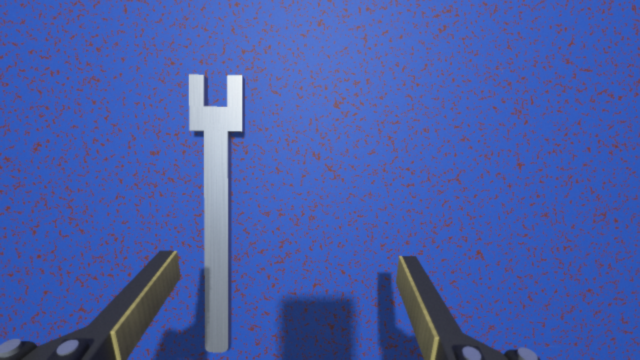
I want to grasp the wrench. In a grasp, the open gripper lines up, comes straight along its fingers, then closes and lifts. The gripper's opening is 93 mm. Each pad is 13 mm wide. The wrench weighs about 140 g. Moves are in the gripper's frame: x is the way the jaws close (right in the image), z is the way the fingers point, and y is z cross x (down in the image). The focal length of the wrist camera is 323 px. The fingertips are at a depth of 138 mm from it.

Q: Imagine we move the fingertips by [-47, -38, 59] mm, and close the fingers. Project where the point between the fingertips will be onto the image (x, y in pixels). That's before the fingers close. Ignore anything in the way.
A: [213, 146]

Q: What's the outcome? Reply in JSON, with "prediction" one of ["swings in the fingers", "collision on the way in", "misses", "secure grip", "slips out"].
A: {"prediction": "secure grip"}
